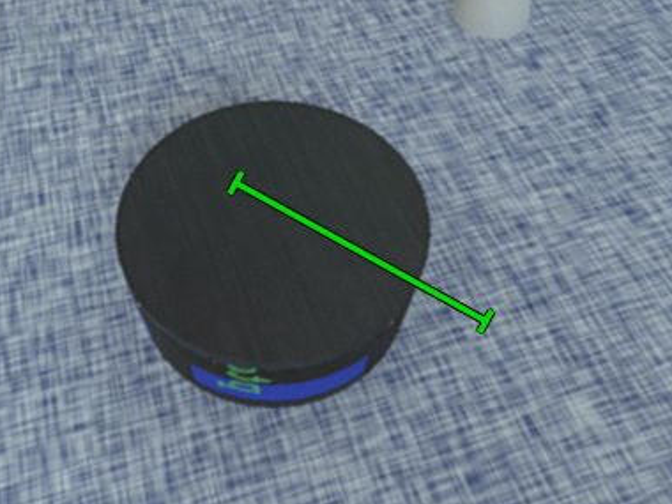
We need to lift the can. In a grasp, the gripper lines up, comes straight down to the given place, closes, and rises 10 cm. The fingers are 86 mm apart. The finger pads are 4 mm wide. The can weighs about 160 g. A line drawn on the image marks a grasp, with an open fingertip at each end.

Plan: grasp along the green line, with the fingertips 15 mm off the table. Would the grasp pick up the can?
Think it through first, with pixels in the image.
Open fingertips: (235, 182) and (485, 321)
Way in: a finger hits the can at (226, 144).
Answer: No
